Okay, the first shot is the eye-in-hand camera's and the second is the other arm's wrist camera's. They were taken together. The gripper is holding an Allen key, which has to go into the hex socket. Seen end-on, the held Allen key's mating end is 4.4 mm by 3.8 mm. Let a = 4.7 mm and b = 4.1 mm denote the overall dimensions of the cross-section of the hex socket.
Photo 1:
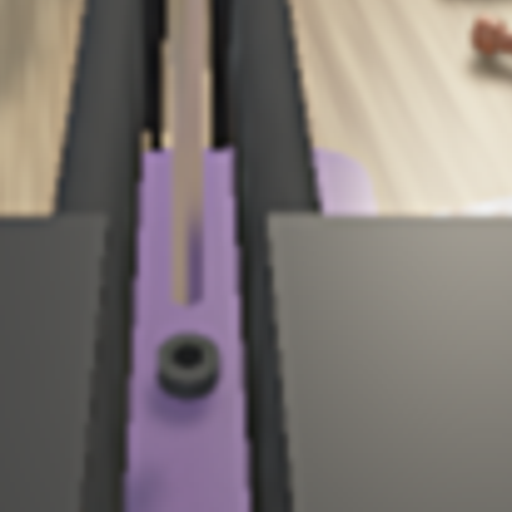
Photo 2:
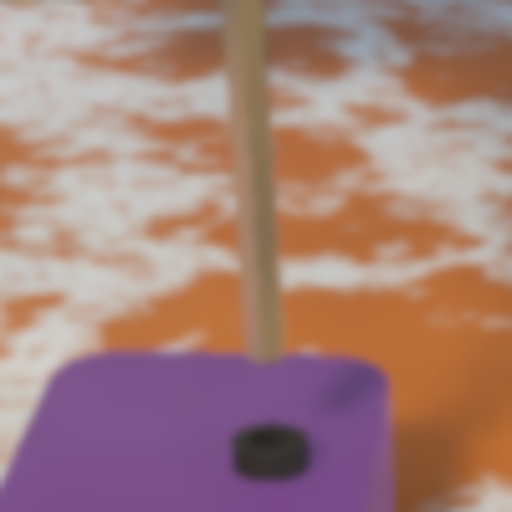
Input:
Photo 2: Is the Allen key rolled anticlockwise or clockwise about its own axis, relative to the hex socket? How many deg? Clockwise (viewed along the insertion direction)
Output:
Unclear from this view: probably between 10° clockwise and 34° anticlockwise. A closer look or another angle would help.
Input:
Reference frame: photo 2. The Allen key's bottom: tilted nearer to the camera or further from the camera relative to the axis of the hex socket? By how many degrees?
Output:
0°
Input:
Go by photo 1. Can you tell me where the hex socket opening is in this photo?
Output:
[188, 355]
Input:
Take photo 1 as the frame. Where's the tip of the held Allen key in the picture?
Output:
[187, 296]
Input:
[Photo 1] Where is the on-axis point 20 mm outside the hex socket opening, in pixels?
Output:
[188, 221]
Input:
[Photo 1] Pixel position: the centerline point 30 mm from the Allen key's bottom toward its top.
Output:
[187, 83]
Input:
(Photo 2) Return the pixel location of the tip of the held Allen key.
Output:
[265, 357]
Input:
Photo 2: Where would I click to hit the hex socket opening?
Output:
[269, 439]
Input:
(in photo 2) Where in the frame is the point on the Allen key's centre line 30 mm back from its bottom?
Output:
[246, 58]
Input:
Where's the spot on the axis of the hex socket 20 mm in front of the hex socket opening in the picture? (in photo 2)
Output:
[257, 252]
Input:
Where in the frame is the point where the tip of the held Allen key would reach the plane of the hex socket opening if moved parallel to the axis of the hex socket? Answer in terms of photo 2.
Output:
[271, 439]
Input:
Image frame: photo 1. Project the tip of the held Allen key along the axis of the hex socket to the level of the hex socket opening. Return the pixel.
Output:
[187, 355]
